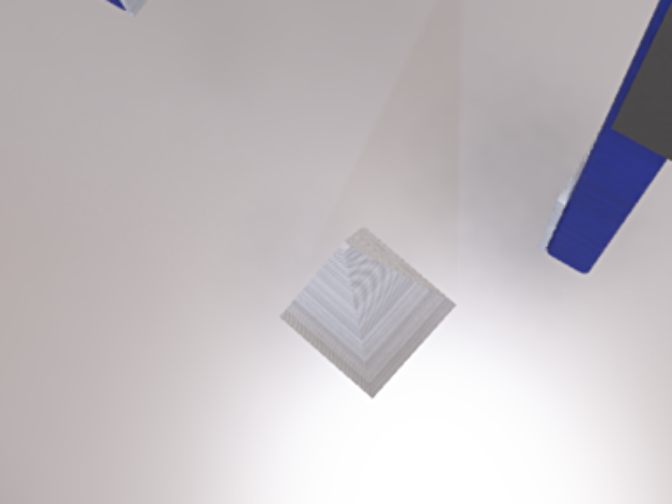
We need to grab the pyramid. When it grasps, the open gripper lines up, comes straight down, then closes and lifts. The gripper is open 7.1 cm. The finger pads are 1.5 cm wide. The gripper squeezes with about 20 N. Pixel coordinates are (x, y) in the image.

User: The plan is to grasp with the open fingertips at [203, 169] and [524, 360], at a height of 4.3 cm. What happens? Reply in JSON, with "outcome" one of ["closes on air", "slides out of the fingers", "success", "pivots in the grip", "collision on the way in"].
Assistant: {"outcome": "success"}
